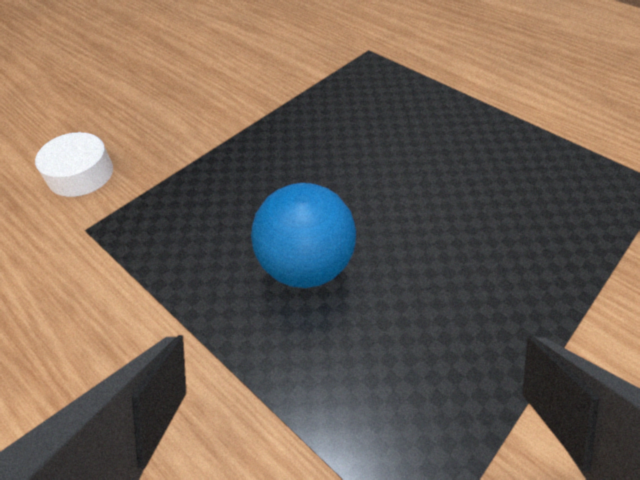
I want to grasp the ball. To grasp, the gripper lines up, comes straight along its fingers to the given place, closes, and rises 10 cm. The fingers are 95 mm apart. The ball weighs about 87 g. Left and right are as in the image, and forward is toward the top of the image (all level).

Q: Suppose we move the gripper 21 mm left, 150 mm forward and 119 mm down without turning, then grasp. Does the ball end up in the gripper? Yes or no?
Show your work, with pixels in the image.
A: Open fingertips: (233, 228) and (375, 228)
Their height above the table: 20 mm
Way in: clear.
The fingers overlap it by 52 mm from their tips.
Width at the pads: 65 mm
Once gripped, the pads press on it head-on.
Weight: about 87 g
Center of mass: (303, 235)
The pads can hold that.
Answer: Yes
